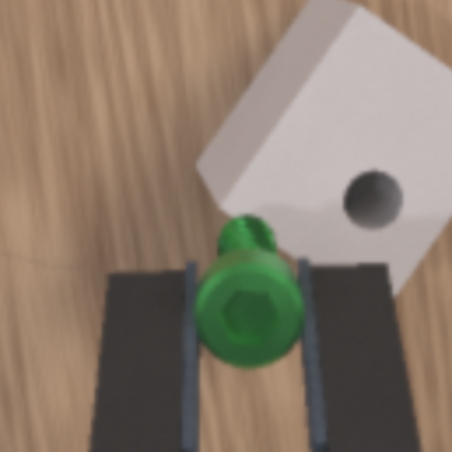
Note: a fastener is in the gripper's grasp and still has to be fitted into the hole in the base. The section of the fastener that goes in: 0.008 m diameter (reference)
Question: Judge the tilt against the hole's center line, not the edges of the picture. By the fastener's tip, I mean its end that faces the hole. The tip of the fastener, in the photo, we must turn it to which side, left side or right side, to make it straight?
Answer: left
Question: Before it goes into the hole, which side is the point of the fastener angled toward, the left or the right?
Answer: It's angled toward the right.
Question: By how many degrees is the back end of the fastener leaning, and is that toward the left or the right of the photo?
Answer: 7°, toward the left.
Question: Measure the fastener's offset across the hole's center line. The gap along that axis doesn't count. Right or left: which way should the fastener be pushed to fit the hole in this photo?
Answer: It should be pushed to the right.
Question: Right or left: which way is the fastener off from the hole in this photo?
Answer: It's off to the left.
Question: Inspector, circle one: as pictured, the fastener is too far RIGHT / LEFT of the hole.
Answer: Left
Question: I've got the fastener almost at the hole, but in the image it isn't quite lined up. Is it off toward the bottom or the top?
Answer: bottom
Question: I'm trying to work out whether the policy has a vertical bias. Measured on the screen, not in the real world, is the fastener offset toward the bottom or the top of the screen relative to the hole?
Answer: Bottom
